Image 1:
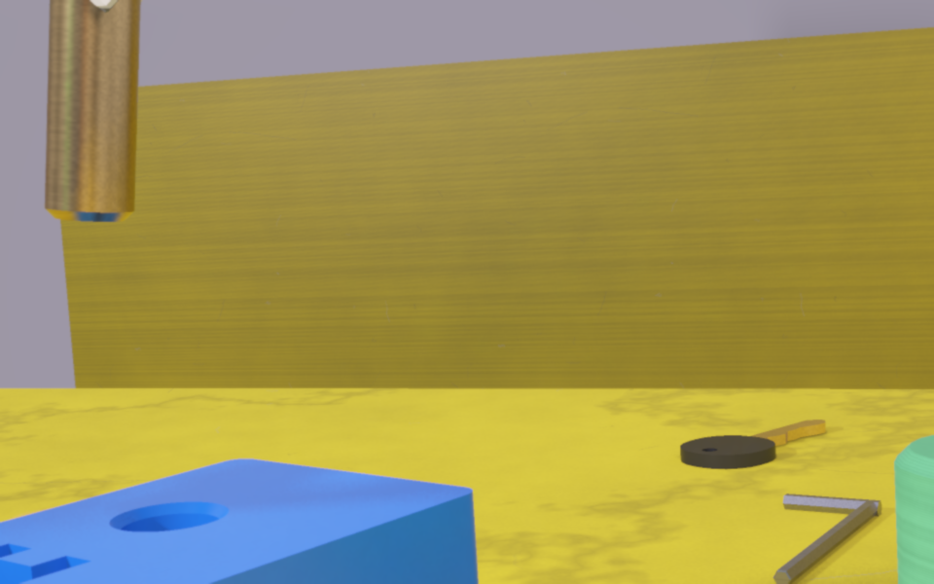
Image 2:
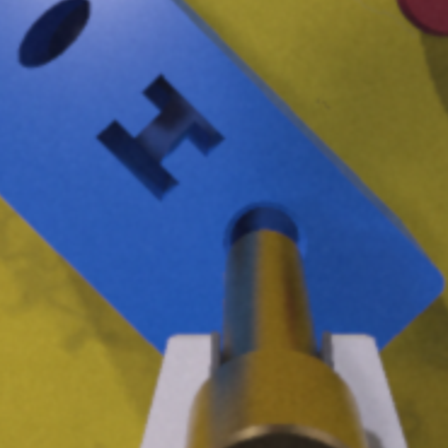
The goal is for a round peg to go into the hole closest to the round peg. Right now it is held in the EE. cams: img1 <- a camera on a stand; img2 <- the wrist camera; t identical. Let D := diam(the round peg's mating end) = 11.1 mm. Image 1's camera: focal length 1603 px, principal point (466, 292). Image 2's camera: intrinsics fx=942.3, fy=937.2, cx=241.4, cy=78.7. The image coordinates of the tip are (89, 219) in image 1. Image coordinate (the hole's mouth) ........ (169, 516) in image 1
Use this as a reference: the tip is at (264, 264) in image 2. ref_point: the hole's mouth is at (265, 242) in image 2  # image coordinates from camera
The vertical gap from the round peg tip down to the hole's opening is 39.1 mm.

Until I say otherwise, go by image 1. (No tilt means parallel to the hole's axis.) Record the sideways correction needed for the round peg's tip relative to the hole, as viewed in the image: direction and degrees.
Right, 6.4°

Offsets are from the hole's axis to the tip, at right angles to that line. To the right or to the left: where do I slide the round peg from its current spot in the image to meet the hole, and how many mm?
To the right, 7 mm

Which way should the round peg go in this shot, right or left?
It should go right.

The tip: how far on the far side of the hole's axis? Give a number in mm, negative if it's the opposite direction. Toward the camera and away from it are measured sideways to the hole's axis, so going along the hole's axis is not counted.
0

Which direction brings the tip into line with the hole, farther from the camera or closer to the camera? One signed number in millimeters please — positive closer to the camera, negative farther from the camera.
0

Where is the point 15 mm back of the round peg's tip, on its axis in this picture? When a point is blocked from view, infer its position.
(92, 99)

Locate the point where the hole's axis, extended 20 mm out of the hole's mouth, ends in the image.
(156, 363)

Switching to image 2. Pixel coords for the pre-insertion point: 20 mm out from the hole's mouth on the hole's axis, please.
(268, 272)

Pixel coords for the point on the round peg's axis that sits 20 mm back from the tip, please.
(268, 327)

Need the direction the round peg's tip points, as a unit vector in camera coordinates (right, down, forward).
[0.00, -0.19, 0.98]

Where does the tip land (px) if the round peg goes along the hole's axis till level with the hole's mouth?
(258, 206)

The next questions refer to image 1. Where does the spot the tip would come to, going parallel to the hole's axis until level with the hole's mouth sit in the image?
(116, 523)

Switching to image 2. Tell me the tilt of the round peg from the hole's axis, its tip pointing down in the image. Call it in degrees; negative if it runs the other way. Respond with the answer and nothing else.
-6.5

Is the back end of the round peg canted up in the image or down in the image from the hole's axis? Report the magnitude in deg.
6.5° down
